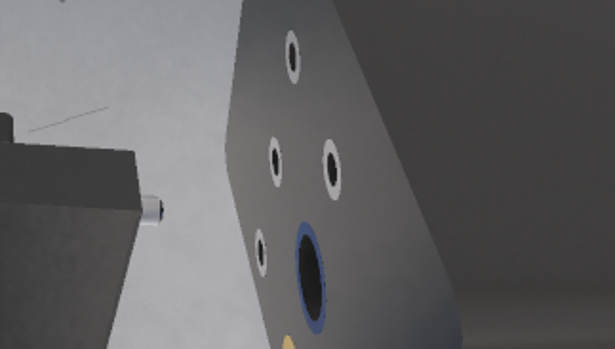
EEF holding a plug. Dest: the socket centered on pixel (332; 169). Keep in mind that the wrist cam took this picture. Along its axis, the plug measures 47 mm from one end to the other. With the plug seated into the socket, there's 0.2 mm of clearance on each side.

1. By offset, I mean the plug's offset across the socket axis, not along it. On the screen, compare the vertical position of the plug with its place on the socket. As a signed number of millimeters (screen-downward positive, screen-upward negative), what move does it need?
-5 mm

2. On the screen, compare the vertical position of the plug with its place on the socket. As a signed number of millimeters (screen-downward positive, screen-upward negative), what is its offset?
+5 mm

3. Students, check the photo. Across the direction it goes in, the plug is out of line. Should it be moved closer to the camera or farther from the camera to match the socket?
Closer

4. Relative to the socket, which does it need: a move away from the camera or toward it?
toward
